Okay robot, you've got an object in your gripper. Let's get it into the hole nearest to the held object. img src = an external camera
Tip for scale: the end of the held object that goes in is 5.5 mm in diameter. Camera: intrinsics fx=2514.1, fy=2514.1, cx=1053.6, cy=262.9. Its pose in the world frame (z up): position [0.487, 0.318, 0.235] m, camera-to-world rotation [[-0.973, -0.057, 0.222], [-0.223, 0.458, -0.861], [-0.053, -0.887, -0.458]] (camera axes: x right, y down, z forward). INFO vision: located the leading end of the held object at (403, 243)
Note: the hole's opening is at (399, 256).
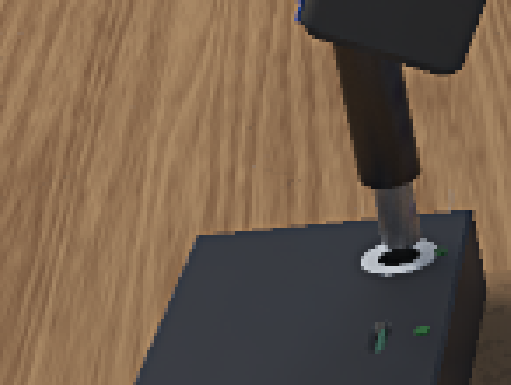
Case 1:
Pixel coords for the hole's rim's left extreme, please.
(378, 260)
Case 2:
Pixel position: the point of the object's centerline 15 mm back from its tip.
(385, 148)
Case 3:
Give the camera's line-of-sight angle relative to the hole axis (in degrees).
65
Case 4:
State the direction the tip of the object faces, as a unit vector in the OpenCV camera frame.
[0.04, 0.87, 0.49]
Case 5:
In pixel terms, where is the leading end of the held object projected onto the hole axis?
(397, 246)
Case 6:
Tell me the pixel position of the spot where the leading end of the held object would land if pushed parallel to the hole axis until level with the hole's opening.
(405, 254)
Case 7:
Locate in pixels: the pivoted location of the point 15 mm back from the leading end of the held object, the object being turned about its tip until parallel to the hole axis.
(384, 146)
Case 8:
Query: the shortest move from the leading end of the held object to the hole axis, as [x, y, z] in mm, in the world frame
[0.4, 0.8, 0.0]
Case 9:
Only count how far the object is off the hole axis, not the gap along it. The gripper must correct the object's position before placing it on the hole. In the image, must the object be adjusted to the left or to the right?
To the left
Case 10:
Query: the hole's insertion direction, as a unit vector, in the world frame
[0.00, 0.00, -1.00]
